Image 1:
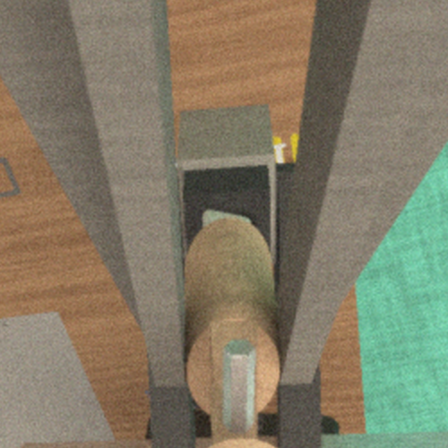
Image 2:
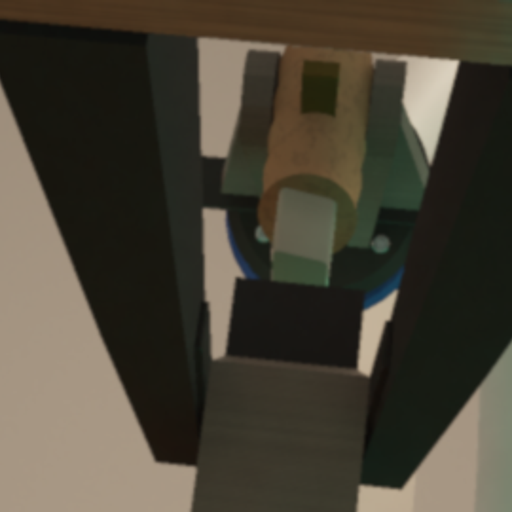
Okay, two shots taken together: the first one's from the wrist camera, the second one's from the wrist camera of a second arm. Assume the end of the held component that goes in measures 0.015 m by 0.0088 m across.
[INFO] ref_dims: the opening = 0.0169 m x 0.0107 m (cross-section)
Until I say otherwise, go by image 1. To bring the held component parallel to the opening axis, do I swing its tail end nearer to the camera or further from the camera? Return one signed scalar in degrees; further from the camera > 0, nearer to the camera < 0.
-1.1
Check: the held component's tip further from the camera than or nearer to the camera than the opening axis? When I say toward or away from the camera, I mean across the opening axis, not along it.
Nearer
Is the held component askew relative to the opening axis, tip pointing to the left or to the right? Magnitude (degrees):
Left, 0.8°
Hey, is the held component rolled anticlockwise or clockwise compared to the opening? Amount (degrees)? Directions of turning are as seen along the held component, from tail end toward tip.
Clockwise, 2.1°
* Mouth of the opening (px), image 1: (228, 244)
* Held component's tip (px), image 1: (226, 243)
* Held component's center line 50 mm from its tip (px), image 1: (235, 420)
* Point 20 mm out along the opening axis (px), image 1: (229, 298)
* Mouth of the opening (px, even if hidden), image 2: (295, 326)
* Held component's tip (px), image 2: (299, 278)
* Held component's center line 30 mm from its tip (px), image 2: (321, 110)
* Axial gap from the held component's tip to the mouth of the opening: 12 mm
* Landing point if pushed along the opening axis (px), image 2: (291, 349)
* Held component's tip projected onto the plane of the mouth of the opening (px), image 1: (225, 212)
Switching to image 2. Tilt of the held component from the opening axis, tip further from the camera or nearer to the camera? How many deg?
Further, 1.1°
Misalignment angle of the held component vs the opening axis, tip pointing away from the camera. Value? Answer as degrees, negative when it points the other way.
1.1
